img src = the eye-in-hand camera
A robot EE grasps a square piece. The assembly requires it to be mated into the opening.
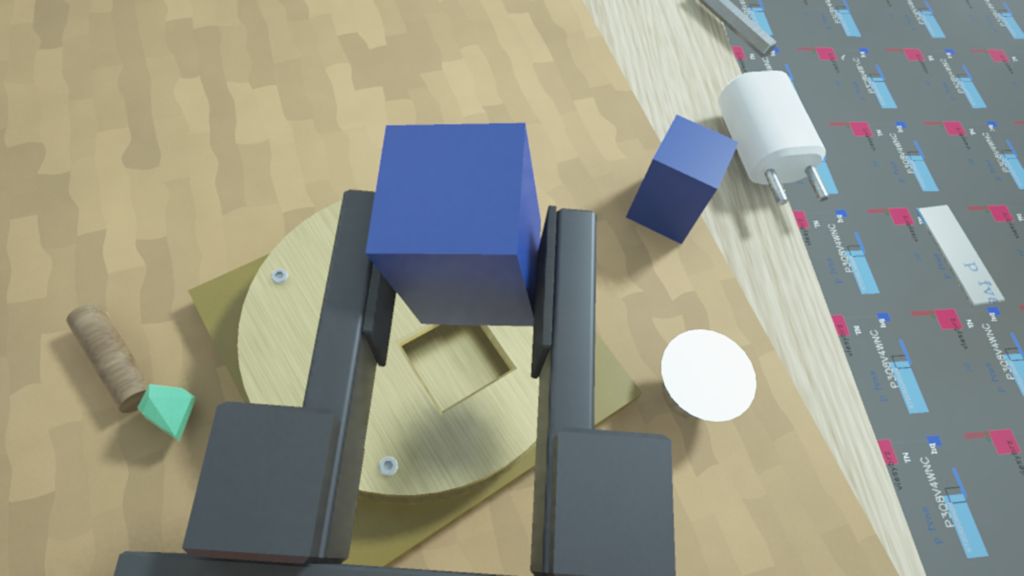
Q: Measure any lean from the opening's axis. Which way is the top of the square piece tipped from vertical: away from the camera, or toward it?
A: toward

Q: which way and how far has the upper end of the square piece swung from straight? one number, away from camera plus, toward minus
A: -7.5°

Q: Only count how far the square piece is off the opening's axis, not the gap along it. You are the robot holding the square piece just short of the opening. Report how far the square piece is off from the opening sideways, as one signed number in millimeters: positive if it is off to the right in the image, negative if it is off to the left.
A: +4.5 mm

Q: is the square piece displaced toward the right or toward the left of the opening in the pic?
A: toward the right

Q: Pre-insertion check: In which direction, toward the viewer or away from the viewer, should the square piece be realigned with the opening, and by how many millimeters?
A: Away from the viewer, 5.3 mm

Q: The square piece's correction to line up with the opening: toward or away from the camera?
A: Away

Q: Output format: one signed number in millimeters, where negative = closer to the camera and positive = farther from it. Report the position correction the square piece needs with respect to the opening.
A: 5.3

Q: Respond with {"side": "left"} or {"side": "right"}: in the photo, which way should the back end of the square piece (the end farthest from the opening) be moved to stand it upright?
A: {"side": "right"}
